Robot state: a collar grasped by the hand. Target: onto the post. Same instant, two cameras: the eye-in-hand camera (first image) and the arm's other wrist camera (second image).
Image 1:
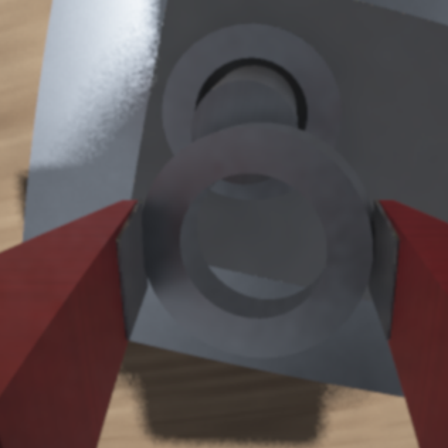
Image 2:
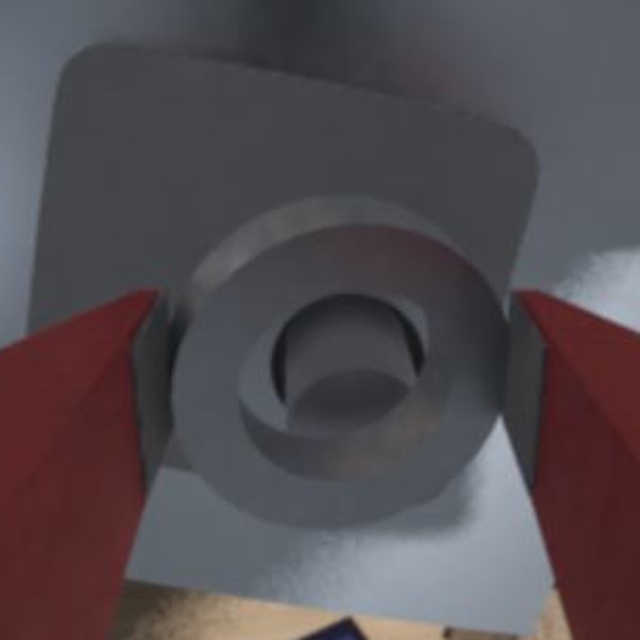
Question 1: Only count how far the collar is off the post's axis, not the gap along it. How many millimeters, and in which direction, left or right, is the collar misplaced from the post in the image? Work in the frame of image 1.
4.2 mm, right

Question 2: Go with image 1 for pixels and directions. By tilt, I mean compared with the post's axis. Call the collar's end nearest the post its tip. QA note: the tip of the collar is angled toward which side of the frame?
Right

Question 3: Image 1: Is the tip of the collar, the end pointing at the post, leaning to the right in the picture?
Yes

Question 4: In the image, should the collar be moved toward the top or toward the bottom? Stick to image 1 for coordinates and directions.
Top

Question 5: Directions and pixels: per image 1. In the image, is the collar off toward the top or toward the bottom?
Bottom

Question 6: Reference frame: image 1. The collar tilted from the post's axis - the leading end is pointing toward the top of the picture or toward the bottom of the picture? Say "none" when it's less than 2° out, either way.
down
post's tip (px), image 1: [243, 133]
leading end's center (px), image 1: [263, 233]
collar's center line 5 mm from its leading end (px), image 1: [257, 240]
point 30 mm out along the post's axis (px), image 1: [229, 171]
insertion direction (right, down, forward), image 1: [0.05, -0.34, 0.94]
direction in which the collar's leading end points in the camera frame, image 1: [0.22, -0.25, 0.94]
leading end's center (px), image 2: [330, 350]
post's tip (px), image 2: [357, 434]
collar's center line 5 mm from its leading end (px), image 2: [338, 369]
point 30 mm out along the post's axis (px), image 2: [374, 558]
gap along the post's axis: 9.3 mm
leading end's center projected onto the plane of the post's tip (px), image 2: [327, 323]
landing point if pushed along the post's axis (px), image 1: [265, 217]
